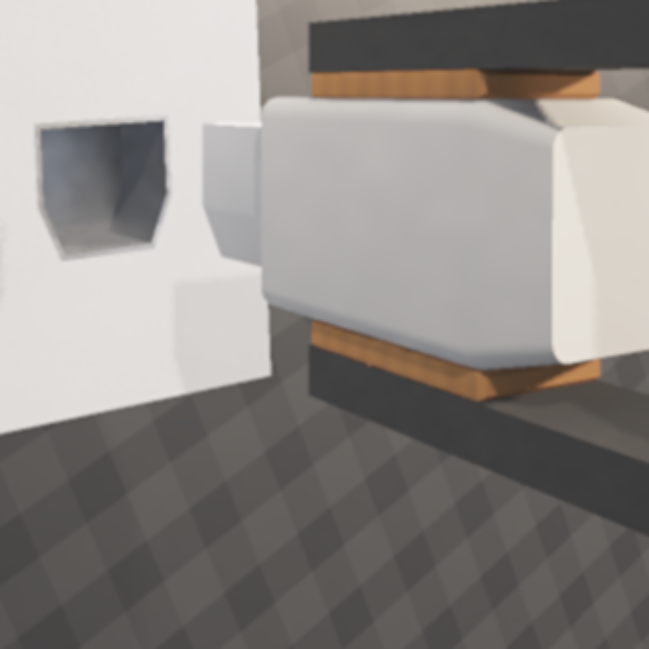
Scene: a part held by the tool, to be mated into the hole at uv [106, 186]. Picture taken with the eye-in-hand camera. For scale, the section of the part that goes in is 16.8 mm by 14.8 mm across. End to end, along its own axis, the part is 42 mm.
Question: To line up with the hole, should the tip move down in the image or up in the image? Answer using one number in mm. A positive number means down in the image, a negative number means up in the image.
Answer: +2.8
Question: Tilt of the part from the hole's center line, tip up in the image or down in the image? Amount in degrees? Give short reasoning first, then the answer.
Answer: Tip at (262, 187)
30 mm back along its center line: (486, 219)
If it were straight, that would be at (486, 219)
The difference has a component of 0.6 px down in the image
At about 11.75 px/mm, that's 0.6 / 11.75 = 0.1 mm
Its back end leans asin(0.1 / 30) = 0° that way
Final answer: 0°
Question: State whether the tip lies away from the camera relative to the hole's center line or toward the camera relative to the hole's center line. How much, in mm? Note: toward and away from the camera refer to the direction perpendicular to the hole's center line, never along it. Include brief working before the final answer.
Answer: Tip at (262, 187), hole at (106, 186)
Gap along the axis ≈ 16.3 mm
Pushed straight in, it lands at (181, 176)
Its miss has a component of 72.9 px away from the camera
Scale that way ≈ 6.79 px/mm
Offset = 72.9 / 6.79 = 10.7 mm
Final answer: away, 10.7 mm
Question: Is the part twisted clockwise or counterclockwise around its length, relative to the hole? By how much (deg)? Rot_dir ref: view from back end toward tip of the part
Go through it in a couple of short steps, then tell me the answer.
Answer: Across its tip, its midline runs from (262, 252) to (262, 122)
Matched to the hole, that would run from (265, 252) to (260, 122)
So it's rolled about 3° clockwise
Final answer: clockwise, 3°
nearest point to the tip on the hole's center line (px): (180, 200)
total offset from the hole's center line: 11.1 mm
